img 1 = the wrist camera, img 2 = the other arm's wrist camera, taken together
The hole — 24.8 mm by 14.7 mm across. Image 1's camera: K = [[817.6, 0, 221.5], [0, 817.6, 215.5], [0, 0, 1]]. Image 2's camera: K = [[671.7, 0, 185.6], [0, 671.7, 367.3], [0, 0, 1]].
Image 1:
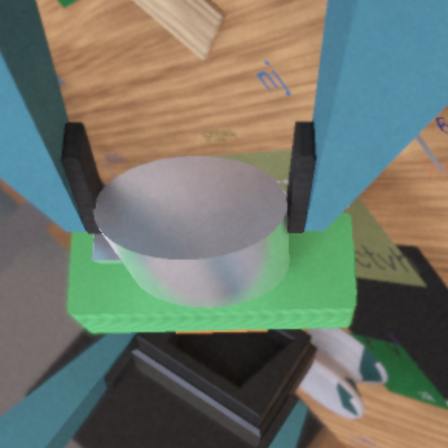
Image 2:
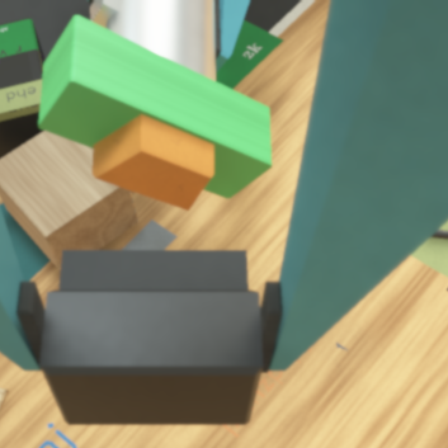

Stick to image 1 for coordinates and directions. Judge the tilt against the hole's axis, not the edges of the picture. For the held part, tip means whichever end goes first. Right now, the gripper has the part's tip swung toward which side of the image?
Right

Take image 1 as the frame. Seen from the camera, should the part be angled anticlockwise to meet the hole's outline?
No

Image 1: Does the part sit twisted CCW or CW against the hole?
It sits twisted 33° CCW.

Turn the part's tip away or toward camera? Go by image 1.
toward
